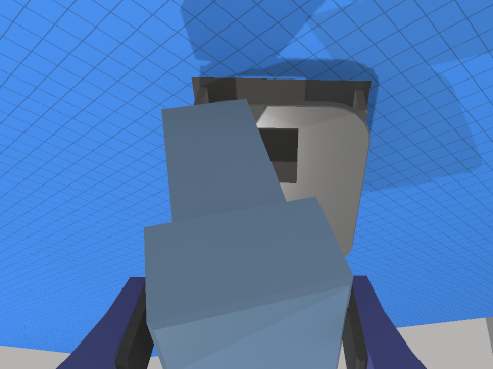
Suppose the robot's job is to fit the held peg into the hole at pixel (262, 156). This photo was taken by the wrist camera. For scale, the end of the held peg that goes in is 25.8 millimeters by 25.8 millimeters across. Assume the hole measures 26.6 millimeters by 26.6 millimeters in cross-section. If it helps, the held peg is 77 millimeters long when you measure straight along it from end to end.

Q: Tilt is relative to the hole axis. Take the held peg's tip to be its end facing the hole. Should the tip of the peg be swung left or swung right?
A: It should be swung right.

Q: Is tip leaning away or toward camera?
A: away

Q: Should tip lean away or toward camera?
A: toward

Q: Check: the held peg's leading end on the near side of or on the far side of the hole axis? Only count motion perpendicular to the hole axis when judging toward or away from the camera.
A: near side

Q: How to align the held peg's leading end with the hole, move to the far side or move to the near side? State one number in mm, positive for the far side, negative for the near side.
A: 15
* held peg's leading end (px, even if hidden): (208, 136)
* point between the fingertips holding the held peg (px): (250, 293)
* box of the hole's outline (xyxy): [224, 127, 298, 183]
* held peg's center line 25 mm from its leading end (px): (220, 185)
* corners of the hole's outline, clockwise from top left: (224, 127), (298, 128), (296, 183), (230, 182)
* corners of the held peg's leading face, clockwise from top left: (166, 110), (242, 100), (245, 158), (177, 169)
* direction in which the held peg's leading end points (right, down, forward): [-0.27, -0.62, 0.74]
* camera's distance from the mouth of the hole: 16.6 cm
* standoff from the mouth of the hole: 13 mm
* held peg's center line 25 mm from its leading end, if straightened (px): (195, 188)
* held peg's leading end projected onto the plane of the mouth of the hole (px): (214, 113)
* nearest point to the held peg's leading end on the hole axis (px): (260, 180)
